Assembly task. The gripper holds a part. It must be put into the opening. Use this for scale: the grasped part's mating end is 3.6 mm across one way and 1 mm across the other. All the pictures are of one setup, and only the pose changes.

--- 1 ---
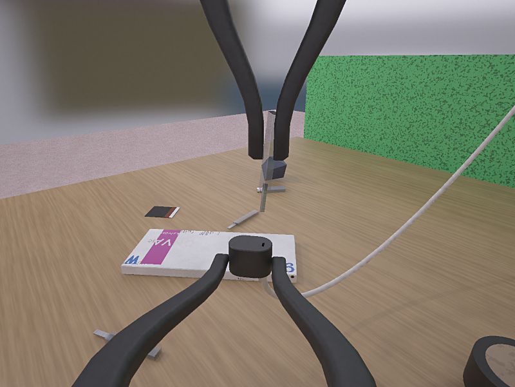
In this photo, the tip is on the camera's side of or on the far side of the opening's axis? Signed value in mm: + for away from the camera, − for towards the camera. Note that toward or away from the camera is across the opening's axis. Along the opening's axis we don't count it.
0.7
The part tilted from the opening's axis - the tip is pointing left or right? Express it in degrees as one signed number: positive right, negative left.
-6
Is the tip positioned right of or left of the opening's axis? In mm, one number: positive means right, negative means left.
-0.9
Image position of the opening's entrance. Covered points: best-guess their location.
[263, 244]

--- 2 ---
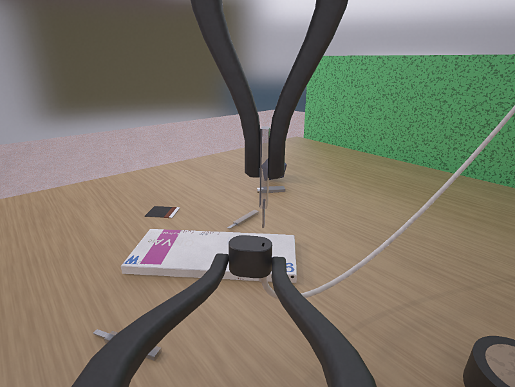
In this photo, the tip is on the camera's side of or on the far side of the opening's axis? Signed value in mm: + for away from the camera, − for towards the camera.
0.0
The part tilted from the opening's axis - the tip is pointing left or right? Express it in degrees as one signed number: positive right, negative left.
0
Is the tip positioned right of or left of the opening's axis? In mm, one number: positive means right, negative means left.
0.0
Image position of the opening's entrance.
[263, 244]

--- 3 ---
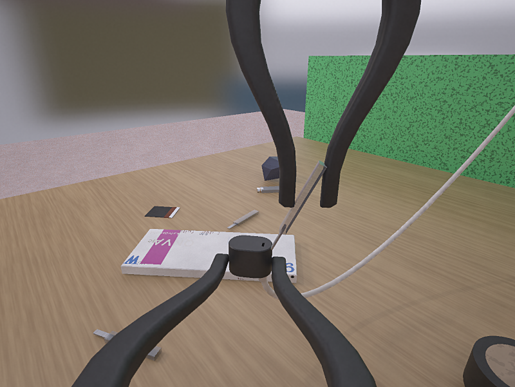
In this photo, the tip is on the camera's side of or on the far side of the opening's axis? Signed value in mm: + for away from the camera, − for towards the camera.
-4.7
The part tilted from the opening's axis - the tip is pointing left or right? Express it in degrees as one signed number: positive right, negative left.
-26
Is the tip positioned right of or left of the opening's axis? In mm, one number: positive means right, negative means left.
4.7
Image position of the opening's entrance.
[263, 244]

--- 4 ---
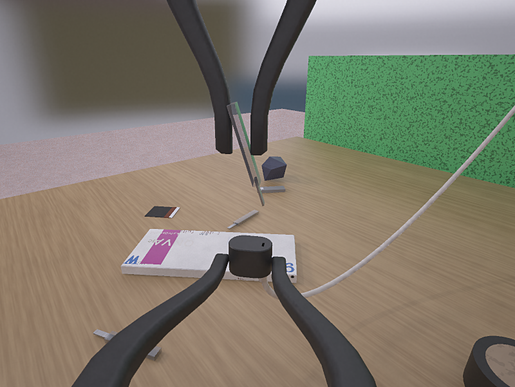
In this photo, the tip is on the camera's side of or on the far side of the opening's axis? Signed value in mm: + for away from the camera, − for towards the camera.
-1.3
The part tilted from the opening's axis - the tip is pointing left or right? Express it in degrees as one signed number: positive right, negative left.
17
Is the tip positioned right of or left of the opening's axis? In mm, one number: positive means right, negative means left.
-0.2
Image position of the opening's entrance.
[263, 244]

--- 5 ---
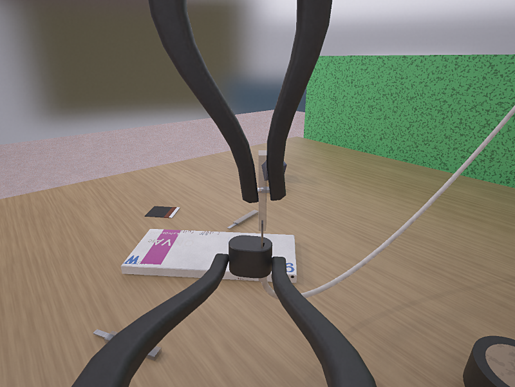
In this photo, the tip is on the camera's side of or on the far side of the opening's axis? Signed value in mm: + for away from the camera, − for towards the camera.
-3.2
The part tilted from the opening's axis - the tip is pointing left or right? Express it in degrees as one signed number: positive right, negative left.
1
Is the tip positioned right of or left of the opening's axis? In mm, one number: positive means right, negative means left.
-0.5
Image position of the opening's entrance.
[263, 244]
